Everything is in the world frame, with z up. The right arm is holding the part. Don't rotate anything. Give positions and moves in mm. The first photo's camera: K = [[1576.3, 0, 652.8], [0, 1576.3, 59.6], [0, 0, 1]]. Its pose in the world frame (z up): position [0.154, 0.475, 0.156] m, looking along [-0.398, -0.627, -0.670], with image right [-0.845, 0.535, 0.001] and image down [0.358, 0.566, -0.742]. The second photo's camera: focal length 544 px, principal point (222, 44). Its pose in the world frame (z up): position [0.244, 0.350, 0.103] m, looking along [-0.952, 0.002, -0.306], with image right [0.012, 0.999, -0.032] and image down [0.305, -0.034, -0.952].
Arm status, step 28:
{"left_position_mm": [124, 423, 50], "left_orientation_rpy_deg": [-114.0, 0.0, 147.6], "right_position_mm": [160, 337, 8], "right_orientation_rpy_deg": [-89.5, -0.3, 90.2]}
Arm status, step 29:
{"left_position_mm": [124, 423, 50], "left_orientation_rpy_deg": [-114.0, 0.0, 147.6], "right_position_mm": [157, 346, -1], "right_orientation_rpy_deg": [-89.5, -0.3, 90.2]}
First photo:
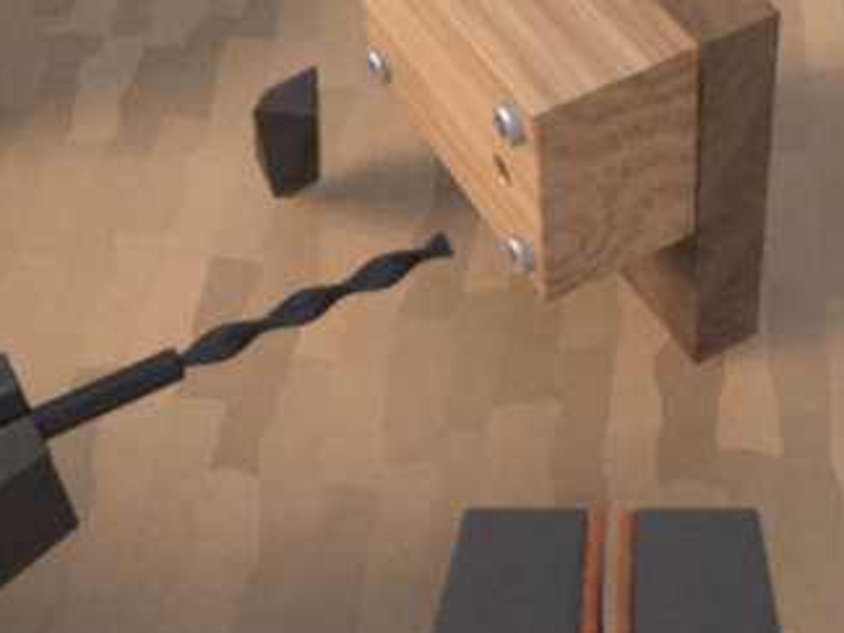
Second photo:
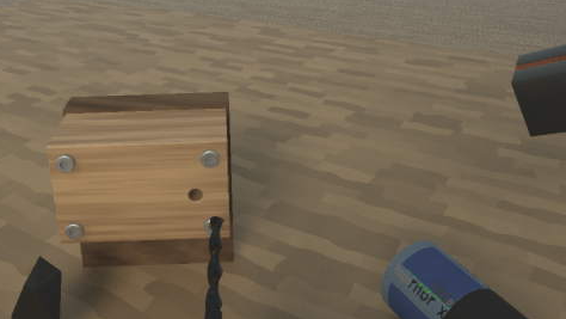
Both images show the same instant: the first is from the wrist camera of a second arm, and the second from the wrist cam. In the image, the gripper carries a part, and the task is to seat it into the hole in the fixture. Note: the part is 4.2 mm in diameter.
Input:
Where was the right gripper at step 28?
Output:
[160, 337, 8]
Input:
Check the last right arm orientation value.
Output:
[-89.5, -0.3, 90.2]
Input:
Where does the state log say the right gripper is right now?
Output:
[157, 346, -1]
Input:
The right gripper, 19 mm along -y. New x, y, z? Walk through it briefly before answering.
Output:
Now at [157, 346, -1]
Move by [0, -19, 0]
x: 157 + 0 = 157
y: 346 - 19 = 327
z: -1 + 0 = -1
Final answer: [157, 327, -1]
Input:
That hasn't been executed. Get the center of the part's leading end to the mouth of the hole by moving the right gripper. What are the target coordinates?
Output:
[145, 339, 0]
